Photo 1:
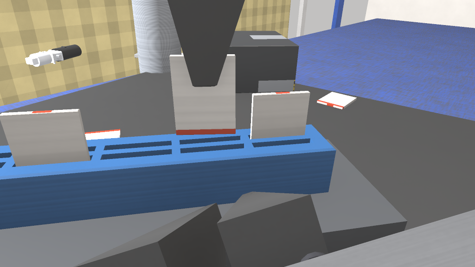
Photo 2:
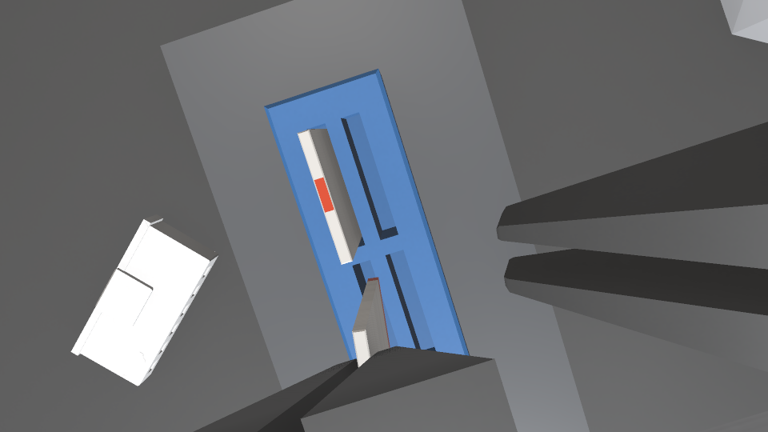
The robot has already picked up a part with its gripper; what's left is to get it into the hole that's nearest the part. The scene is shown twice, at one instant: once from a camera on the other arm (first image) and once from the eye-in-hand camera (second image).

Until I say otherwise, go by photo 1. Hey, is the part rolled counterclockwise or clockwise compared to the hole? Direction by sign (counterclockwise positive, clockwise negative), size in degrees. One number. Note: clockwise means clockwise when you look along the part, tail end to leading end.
-9

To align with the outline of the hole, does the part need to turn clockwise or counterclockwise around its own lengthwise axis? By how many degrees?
9 deg counterclockwise
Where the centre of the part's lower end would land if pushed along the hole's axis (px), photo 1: [206, 140]
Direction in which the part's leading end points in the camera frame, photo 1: [0.00, 0.91, 0.42]
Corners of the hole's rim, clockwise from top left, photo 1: [179, 140], [240, 135], [242, 139], [179, 144]
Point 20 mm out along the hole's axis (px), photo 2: [376, 354]
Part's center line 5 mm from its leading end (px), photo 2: [381, 343]
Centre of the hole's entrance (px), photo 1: [211, 139]
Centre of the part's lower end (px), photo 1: [206, 133]
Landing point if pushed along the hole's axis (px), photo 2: [383, 329]

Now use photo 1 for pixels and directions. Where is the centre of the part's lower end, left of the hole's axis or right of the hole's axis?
Left

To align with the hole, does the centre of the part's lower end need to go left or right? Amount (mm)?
2 mm right
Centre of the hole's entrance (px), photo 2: [380, 321]
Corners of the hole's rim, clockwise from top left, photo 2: [352, 265], [370, 259], [408, 375], [390, 381]
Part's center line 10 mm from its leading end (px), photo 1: [205, 110]
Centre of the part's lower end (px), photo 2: [382, 334]

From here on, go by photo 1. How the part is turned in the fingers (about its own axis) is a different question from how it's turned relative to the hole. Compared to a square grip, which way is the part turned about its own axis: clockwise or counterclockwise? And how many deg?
9 deg clockwise

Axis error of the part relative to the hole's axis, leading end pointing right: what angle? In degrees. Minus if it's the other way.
1
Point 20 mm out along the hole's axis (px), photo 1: [210, 94]
